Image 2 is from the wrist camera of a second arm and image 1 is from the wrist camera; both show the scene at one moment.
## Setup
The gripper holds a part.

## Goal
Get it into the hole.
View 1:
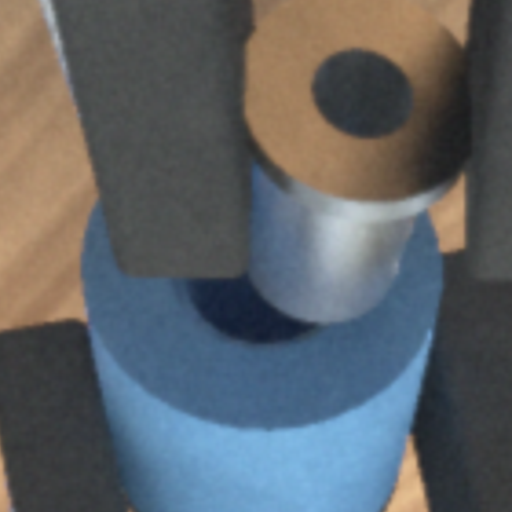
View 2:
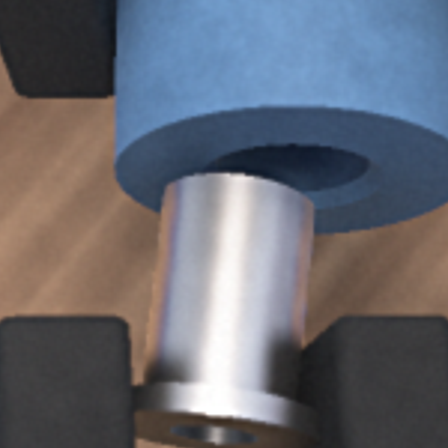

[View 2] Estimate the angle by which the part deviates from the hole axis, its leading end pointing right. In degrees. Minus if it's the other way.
6
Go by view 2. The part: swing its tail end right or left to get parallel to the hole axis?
Right
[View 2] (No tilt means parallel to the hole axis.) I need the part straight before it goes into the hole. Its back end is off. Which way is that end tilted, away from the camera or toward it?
Toward the camera.
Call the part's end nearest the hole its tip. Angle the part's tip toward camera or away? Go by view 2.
toward
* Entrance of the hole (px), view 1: (262,265)
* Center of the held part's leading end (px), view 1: (319,252)
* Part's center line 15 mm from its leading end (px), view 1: (353,126)
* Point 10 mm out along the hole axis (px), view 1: (264,185)
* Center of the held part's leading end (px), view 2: (239,204)
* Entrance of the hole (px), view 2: (292,179)
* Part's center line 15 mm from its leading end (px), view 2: (219,392)
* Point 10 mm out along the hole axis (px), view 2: (292,303)
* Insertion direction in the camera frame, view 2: [0.00, -1.00, 0.10]
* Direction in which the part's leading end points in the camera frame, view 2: [0.10, -0.99, 0.13]
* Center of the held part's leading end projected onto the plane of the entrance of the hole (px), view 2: (239,173)
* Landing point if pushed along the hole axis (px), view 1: (317,270)
